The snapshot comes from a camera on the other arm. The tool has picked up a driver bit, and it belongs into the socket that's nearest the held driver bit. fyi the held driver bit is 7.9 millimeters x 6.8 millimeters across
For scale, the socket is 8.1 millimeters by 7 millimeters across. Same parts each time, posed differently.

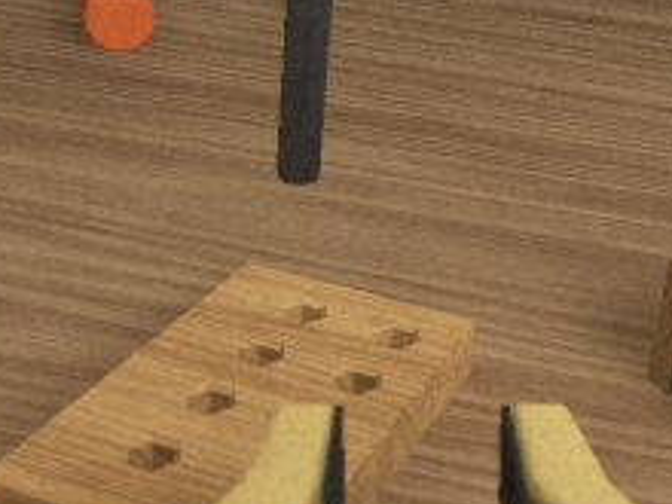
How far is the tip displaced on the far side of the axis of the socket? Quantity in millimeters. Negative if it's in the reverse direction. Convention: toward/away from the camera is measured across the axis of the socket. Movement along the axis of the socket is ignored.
0.8

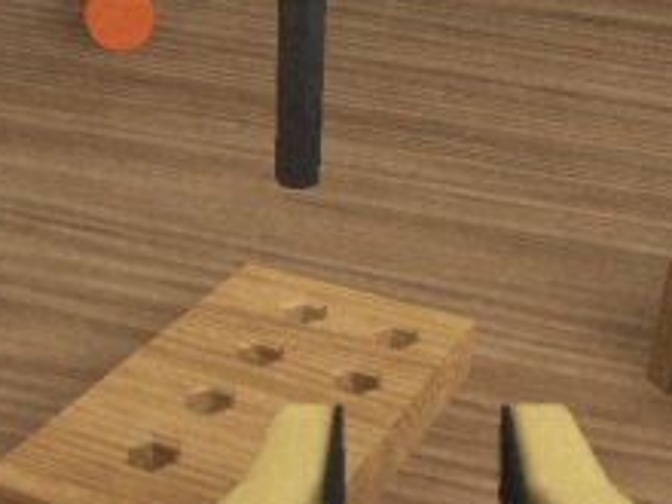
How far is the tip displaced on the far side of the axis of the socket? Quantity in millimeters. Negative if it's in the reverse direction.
-3.7

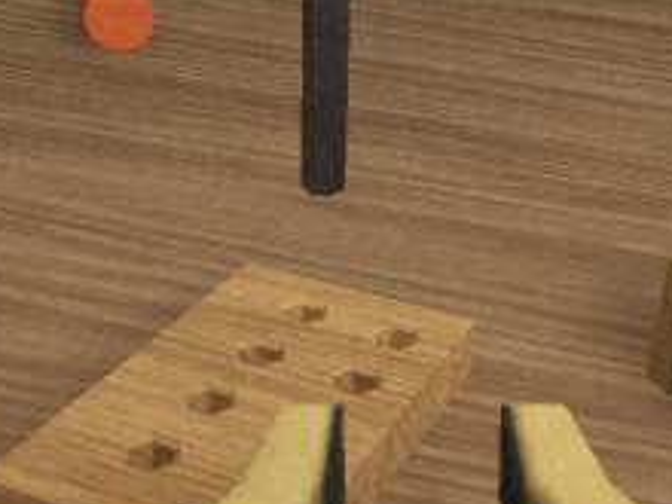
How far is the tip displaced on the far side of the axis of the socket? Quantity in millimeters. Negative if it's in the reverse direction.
1.3

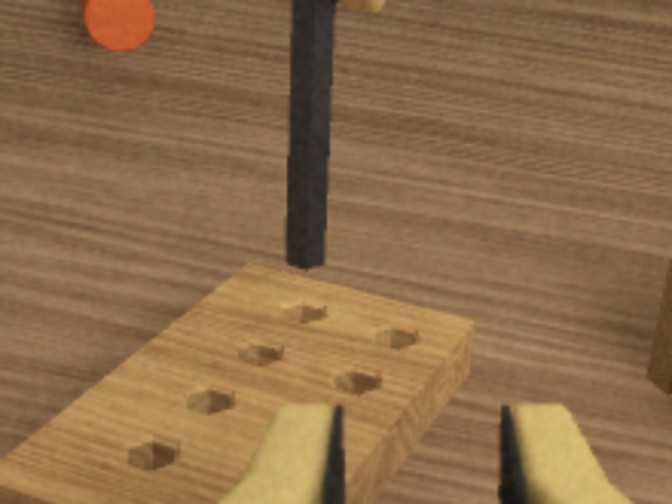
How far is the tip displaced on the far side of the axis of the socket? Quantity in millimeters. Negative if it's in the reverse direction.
0.0

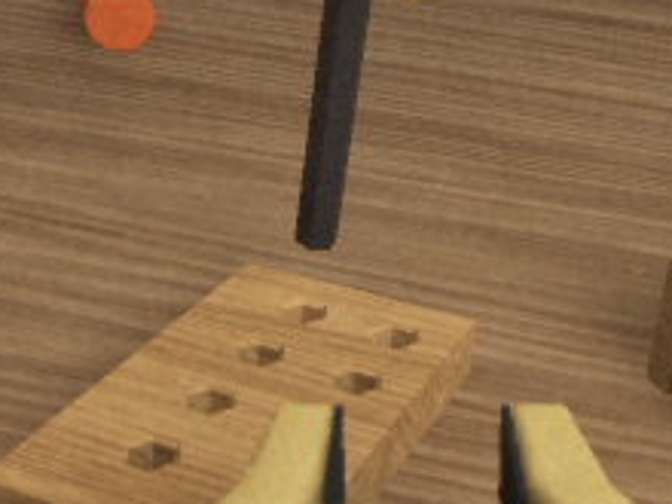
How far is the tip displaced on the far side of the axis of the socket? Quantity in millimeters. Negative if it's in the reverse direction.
0.4

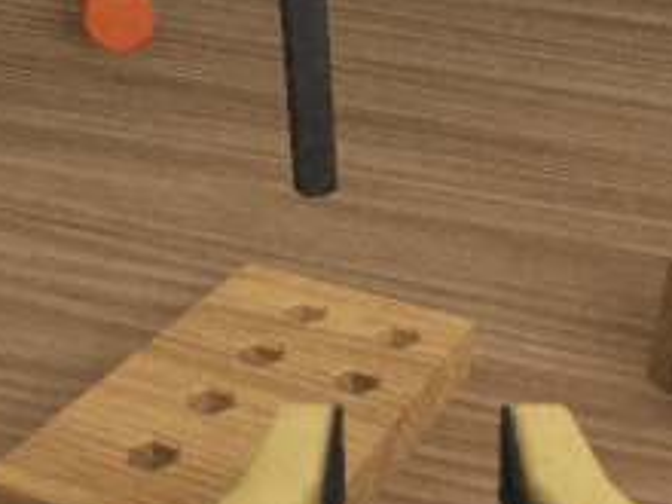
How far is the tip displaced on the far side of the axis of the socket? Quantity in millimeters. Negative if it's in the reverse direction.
3.4

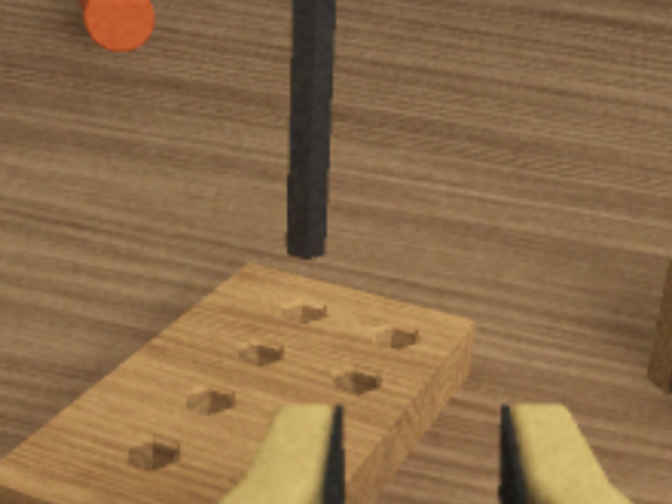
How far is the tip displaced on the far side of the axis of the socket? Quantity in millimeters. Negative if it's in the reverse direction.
0.0
